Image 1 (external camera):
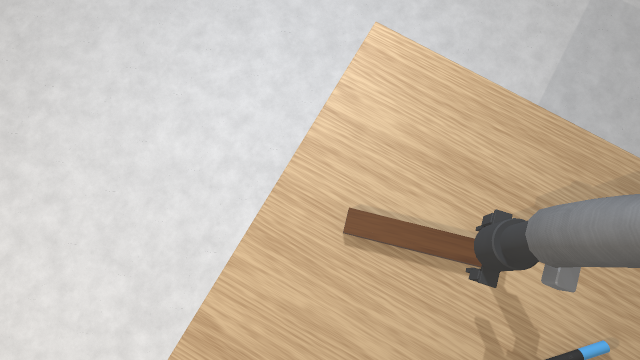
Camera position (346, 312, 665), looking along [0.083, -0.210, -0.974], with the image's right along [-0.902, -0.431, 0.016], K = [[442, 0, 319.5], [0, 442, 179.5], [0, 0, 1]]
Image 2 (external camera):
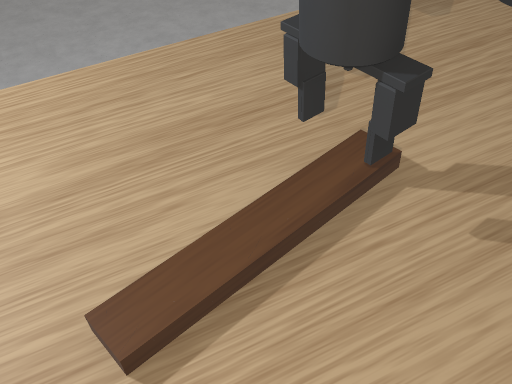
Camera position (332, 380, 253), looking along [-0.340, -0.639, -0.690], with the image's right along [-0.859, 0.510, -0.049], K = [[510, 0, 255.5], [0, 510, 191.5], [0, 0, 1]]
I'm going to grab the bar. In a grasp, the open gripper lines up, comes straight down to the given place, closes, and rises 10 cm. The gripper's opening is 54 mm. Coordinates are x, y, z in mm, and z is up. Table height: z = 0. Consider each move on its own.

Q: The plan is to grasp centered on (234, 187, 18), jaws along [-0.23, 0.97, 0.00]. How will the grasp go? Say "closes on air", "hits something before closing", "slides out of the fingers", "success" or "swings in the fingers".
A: closes on air

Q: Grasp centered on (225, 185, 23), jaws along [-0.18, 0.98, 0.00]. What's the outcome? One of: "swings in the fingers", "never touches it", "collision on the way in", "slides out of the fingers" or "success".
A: never touches it

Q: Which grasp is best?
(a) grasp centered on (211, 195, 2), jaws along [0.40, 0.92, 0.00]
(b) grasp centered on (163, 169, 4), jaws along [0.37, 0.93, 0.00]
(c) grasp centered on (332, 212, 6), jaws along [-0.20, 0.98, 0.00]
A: (c)

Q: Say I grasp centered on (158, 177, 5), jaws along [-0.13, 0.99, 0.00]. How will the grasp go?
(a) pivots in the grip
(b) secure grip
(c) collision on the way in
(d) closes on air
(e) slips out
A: b

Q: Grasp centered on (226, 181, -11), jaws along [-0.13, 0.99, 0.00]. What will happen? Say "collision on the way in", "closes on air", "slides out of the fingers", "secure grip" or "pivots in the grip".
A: collision on the way in

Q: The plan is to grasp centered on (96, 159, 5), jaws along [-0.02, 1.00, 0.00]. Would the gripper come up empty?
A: Yes
